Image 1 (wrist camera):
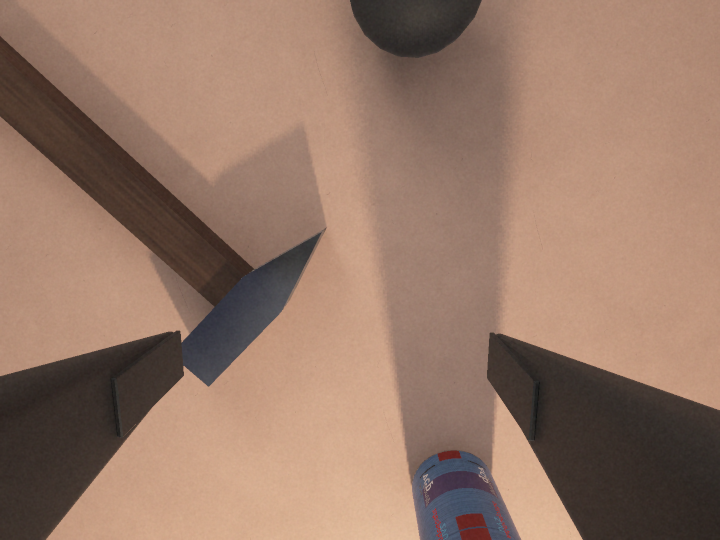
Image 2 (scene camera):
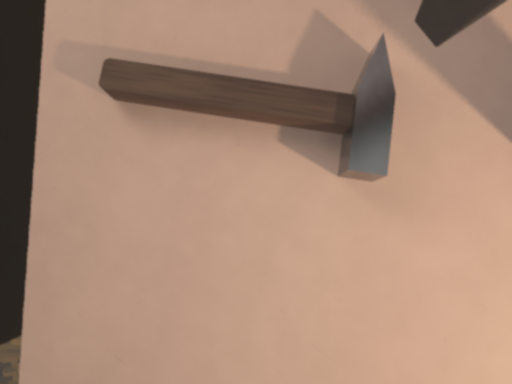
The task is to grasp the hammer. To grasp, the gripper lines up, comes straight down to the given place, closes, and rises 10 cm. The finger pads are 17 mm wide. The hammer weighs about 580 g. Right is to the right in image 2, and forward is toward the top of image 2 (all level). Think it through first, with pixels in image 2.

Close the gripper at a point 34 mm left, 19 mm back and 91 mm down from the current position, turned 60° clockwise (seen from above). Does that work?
Open fingertips: [310, 64] and [439, 120]
Their height above the table: 15 mm
Way in: clear.
The fingers overlap it by 13 mm from their tips.
Width at the pads: 28 mm
Once gripped, the pads press on it about 10° from head-on.
Weight: about 580 g
Center of mass: [352, 118], 27 mm horizontally from the middle of where it's gripped
The pads can hold that.
Answer: Yes
